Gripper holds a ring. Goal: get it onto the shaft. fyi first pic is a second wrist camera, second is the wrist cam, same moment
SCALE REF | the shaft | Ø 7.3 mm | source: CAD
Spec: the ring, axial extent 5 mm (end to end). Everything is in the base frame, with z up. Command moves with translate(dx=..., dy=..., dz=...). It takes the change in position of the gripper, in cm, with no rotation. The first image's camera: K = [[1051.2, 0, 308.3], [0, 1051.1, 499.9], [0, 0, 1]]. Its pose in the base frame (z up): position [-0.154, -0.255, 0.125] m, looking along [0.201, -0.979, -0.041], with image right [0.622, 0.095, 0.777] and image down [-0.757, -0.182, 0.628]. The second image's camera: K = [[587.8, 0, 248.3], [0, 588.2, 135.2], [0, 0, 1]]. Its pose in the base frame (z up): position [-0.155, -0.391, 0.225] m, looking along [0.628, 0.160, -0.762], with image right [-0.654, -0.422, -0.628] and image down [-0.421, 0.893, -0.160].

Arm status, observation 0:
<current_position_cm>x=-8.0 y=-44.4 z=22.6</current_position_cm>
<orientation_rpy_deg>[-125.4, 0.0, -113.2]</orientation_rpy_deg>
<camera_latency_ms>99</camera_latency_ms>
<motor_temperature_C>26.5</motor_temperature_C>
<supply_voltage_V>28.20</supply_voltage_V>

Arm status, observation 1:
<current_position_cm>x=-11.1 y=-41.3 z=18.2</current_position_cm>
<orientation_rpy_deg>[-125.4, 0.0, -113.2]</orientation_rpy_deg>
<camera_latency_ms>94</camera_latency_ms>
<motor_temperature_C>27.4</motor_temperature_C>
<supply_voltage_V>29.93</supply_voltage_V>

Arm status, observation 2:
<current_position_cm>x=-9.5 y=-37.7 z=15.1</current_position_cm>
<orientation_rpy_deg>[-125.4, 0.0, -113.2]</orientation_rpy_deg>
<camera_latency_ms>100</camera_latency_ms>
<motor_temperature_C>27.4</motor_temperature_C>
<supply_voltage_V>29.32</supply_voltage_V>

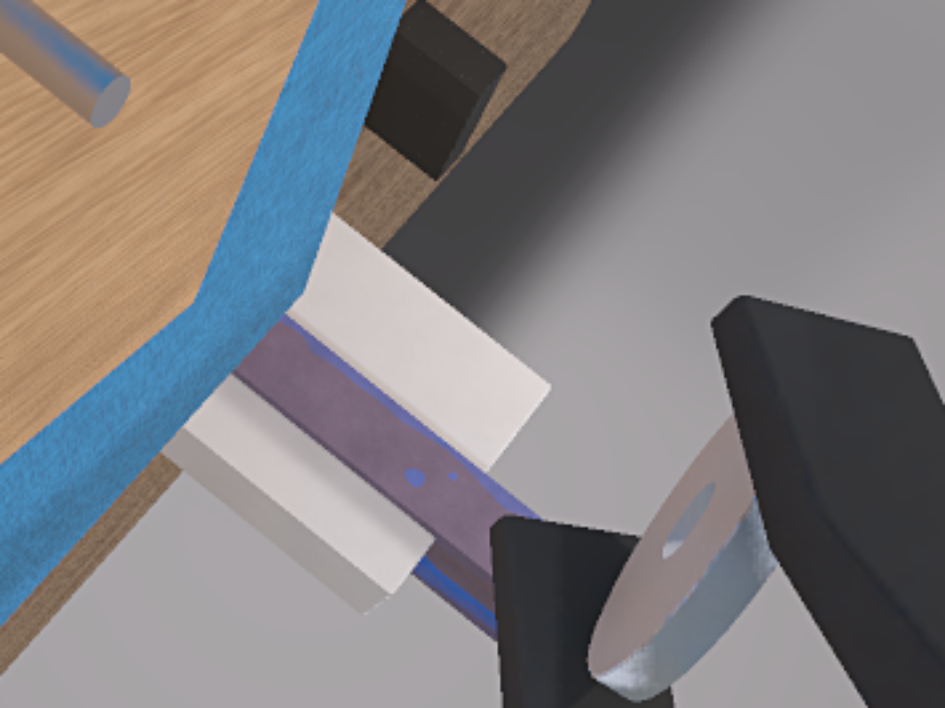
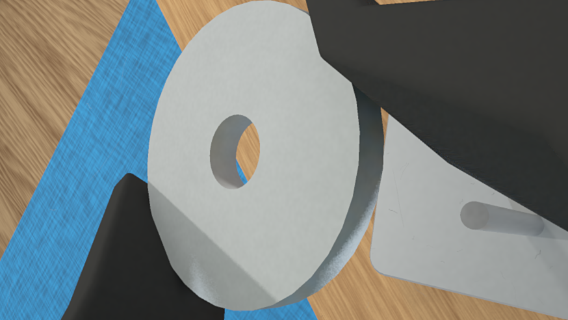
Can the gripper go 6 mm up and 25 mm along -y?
translate(dx=0.0, dy=-2.5, dz=0.6)
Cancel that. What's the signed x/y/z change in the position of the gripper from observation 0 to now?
x=-1.5 y=6.7 z=-7.5
